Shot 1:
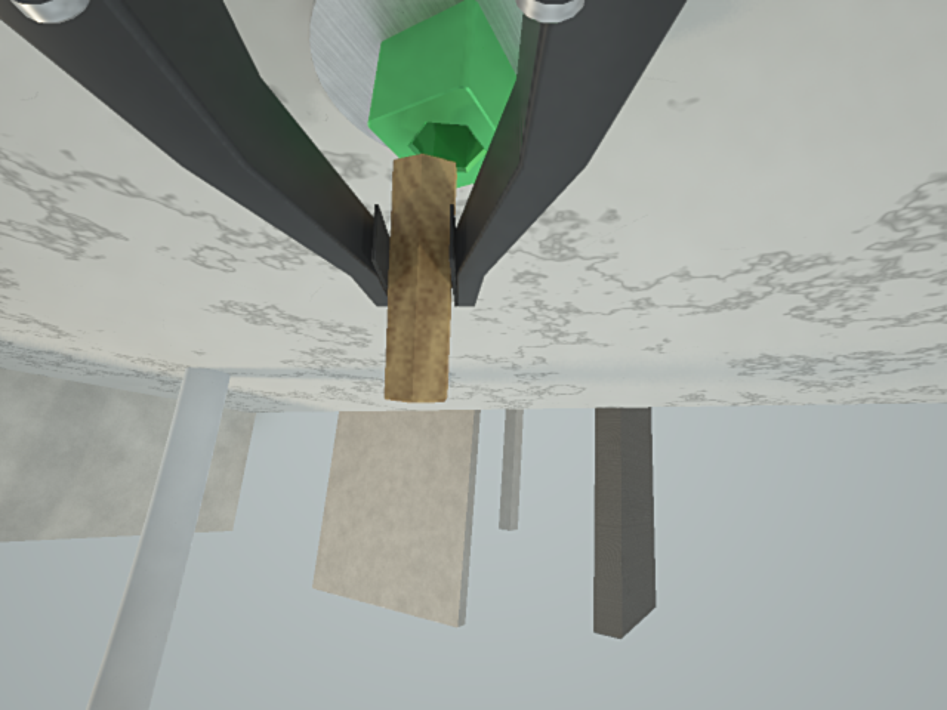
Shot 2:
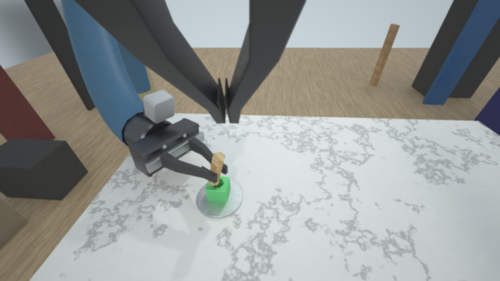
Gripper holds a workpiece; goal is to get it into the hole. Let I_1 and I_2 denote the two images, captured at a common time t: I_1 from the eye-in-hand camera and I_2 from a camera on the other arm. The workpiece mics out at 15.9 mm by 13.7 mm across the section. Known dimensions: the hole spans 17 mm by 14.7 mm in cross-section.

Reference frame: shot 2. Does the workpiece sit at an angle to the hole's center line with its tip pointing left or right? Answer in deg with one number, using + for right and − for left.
-12.1
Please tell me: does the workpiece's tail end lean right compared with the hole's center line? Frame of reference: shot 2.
yes
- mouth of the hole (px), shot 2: (217, 183)
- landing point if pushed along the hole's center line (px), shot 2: (214, 184)
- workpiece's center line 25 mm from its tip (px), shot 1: (421, 277)
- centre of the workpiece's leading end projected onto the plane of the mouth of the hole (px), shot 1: (429, 141)
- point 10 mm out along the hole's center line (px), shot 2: (216, 178)
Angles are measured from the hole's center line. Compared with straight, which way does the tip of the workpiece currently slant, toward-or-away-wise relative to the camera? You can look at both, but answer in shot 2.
Away from the camera
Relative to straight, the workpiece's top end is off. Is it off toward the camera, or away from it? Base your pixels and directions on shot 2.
toward
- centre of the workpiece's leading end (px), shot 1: (426, 166)
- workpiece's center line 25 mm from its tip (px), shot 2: (215, 170)
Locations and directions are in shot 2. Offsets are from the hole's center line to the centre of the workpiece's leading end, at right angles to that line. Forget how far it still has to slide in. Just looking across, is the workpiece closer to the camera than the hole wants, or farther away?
closer
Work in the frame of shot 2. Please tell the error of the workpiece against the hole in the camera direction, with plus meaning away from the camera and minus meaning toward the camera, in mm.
-1.0 mm
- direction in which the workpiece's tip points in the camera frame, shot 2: [-0.24, 0.65, 0.72]
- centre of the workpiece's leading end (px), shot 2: (213, 181)
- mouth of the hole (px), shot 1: (447, 149)
